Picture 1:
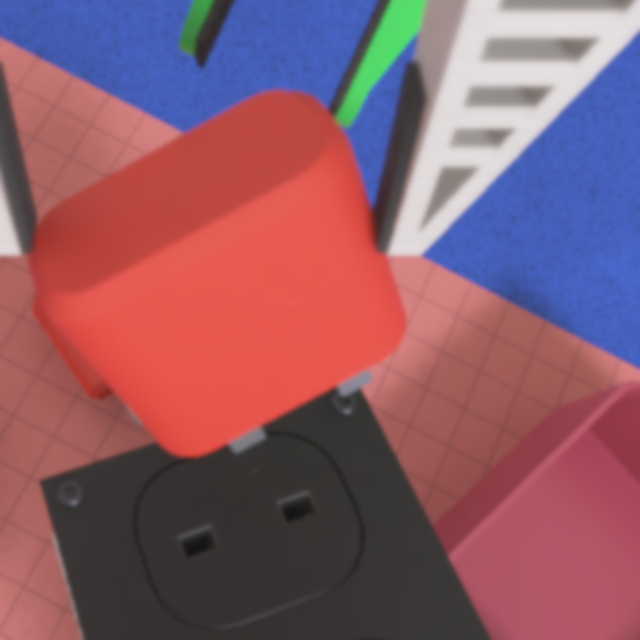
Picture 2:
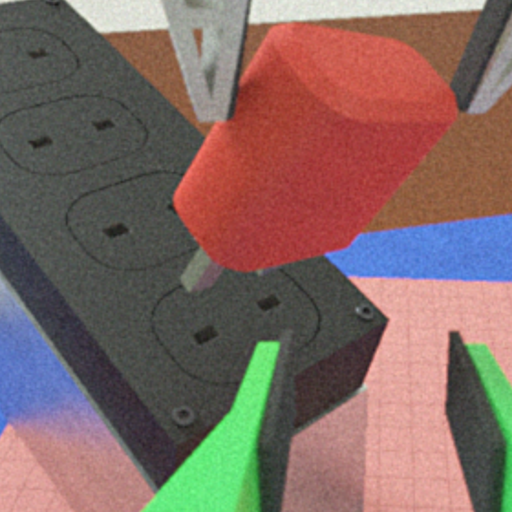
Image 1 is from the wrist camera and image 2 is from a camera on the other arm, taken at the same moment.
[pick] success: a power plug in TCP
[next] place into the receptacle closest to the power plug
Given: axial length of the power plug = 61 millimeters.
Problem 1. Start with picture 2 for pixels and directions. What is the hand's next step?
Tilt the power plug's tail end 21 deg left and 5 deg to the near side, pivoting on its leading end. Shift the power plug 3.5 mm right and 13.0 mm to the far side. Then push it straight in.
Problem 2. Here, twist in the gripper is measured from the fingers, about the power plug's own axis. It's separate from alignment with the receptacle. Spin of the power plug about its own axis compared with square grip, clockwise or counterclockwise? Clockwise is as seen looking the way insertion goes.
counterclockwise
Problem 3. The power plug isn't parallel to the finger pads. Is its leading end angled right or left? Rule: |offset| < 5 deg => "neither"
left
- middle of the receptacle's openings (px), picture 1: (248, 524)
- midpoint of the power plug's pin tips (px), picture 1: (300, 410)
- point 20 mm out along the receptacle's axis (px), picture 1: (254, 488)
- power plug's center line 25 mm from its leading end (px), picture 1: (259, 337)
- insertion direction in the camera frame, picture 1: [-0.02, 0.54, 0.84]
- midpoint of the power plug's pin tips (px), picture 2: (230, 276)
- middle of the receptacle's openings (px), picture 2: (238, 317)
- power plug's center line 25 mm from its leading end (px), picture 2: (283, 202)
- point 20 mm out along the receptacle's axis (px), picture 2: (245, 269)
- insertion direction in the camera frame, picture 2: [-0.21, 0.63, 0.75]
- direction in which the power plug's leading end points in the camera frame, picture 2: [-0.55, 0.60, 0.58]
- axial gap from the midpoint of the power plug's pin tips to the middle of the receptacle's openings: 31.0 mm
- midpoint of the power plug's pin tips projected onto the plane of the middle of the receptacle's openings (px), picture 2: (220, 353)
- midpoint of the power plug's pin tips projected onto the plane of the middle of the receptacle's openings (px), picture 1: (284, 475)
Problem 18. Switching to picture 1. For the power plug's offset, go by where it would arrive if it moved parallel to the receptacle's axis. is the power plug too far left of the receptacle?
no
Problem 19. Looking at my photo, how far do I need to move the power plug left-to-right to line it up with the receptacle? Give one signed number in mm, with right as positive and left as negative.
-5.4 mm
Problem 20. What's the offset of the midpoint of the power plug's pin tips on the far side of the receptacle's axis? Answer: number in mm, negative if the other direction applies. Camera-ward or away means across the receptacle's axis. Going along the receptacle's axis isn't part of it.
12.3
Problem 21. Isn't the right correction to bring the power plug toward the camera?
Yes
